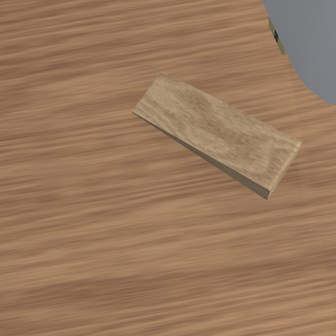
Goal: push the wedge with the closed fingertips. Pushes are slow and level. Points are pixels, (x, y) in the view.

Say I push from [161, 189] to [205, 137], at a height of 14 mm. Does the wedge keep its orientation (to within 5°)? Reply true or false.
false
